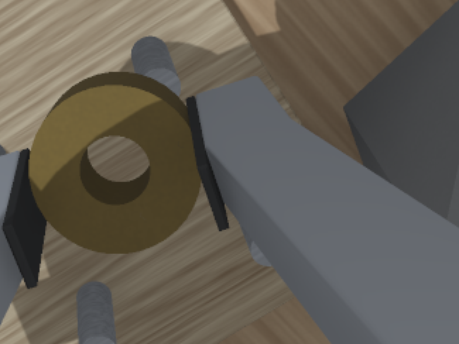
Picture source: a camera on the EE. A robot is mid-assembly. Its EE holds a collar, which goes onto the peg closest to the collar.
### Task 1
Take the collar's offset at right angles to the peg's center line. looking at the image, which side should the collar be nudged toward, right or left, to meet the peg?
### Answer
right

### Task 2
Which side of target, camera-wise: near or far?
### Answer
Near.

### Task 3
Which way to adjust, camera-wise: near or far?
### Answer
Far.

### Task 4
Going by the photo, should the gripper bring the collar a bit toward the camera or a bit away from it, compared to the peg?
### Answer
A bit away from the camera, 3.4 mm.

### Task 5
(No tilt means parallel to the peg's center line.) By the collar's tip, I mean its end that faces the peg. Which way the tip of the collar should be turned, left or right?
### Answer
It should be turned to the left.

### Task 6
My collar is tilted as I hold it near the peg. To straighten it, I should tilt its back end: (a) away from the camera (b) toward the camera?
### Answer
a

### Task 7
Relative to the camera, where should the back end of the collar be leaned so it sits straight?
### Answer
Away from the camera
